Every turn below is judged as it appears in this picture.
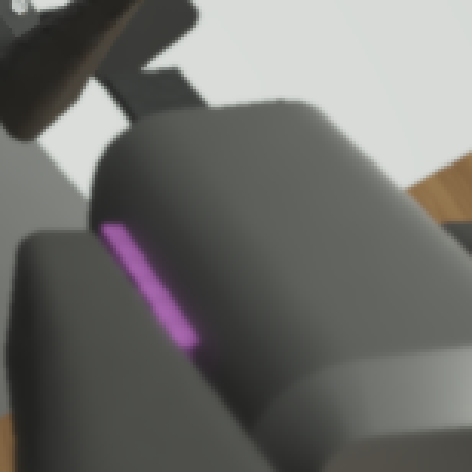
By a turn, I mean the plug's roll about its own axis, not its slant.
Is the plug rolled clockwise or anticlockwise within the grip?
Anticlockwise
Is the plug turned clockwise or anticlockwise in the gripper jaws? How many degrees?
6° anticlockwise
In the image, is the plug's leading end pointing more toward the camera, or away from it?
Away
